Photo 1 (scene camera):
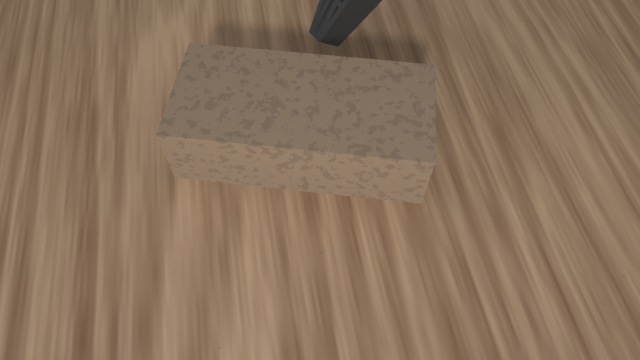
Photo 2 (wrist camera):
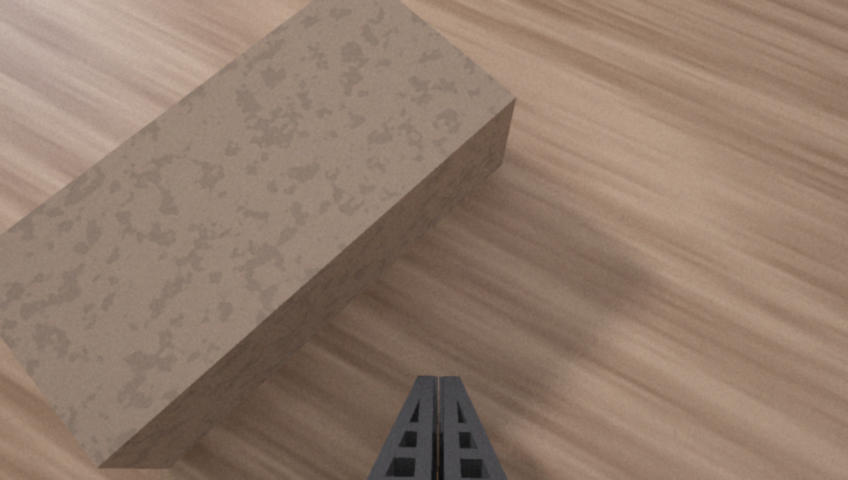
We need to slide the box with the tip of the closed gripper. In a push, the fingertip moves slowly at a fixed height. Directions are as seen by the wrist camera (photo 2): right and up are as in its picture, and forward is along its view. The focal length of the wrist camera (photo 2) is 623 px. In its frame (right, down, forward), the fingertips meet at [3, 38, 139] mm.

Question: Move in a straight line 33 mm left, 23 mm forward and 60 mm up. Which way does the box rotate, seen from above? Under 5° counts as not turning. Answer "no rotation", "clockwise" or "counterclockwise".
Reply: counterclockwise
